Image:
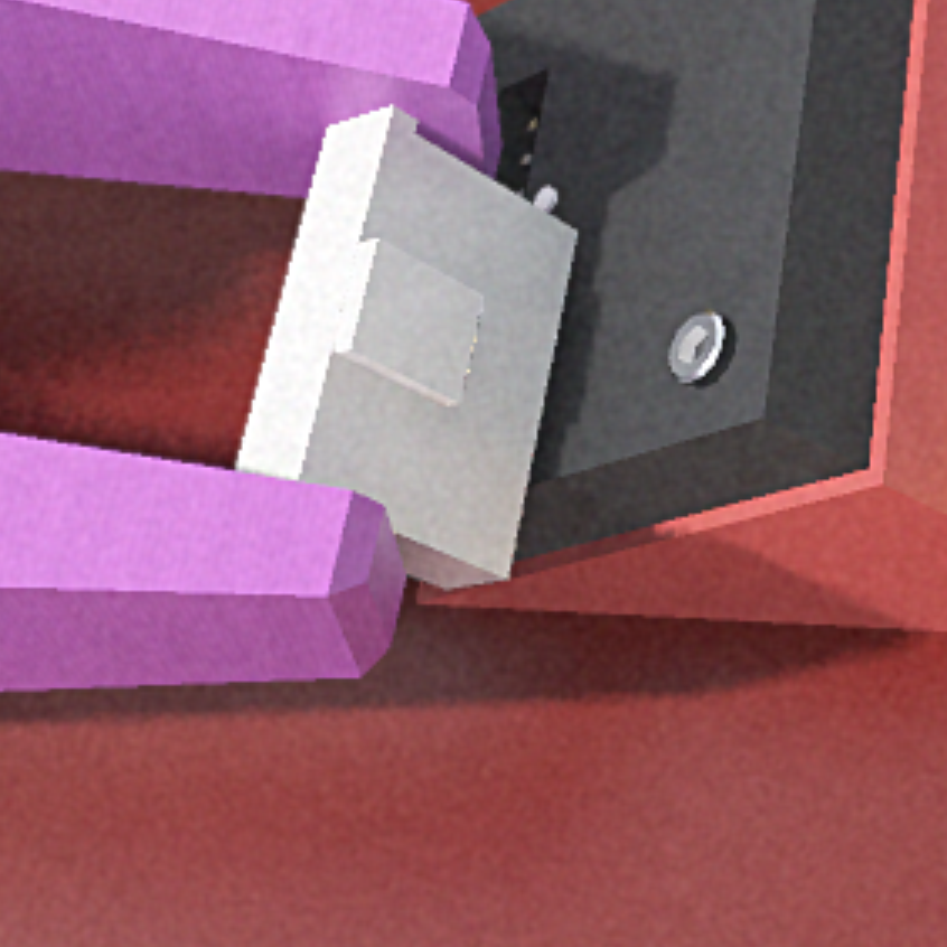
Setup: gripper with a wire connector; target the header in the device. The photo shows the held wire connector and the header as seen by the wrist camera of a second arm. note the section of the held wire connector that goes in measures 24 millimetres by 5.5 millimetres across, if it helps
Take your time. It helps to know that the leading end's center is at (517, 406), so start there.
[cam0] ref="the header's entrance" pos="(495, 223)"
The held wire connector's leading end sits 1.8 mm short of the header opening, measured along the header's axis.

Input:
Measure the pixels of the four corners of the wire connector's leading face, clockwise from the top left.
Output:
(522, 248), (580, 233), (511, 581), (449, 590)

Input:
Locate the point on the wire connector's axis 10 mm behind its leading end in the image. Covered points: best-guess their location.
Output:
(398, 347)

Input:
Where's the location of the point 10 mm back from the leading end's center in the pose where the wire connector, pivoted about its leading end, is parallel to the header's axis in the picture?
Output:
(389, 350)

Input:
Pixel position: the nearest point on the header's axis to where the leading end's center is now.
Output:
(474, 212)

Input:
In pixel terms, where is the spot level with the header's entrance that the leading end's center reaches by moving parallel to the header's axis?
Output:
(539, 416)

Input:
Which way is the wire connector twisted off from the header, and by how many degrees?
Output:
Clockwise, 2°

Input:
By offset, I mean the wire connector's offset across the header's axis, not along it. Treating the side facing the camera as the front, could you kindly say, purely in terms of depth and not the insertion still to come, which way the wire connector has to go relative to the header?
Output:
Toward the back

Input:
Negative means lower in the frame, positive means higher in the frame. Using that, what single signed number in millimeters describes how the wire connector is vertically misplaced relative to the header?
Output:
-10.4 mm

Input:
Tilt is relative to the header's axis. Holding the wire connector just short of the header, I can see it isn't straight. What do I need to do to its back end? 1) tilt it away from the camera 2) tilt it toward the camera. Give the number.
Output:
1

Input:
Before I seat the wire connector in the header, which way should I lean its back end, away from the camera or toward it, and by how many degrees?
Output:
Away from the camera, by 4 degrees.

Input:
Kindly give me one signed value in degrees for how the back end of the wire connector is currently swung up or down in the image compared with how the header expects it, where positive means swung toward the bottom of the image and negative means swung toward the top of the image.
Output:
-3°
